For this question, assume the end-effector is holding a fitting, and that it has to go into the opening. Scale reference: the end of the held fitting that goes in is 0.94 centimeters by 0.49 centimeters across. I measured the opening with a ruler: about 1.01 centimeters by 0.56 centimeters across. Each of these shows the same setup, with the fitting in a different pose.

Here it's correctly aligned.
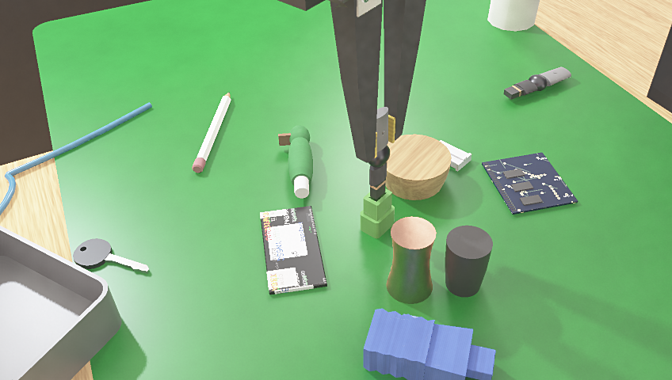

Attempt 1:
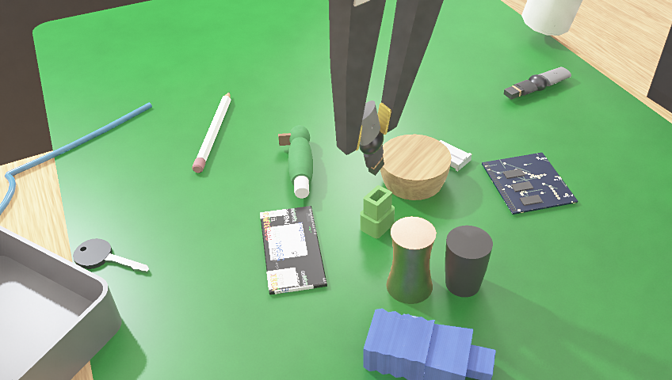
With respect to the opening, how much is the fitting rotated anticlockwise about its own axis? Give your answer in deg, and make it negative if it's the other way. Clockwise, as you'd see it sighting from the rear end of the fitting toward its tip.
+0.3

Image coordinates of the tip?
[376, 168]

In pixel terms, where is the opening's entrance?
[377, 195]

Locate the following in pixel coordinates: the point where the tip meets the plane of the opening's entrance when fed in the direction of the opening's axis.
[376, 196]

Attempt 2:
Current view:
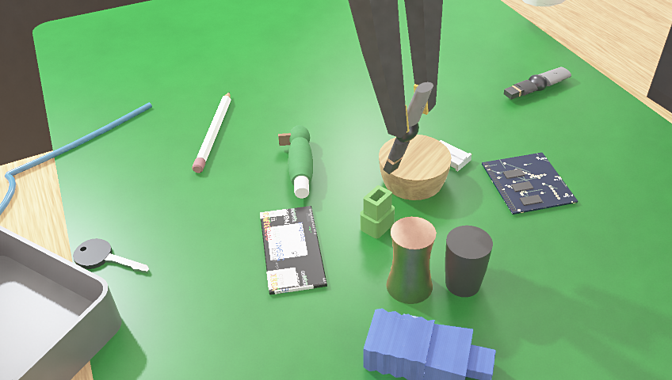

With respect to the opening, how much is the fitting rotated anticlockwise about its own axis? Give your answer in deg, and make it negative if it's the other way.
0.0

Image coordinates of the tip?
[390, 169]

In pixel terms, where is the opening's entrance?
[377, 195]

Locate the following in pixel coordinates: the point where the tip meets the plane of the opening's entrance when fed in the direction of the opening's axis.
[389, 194]
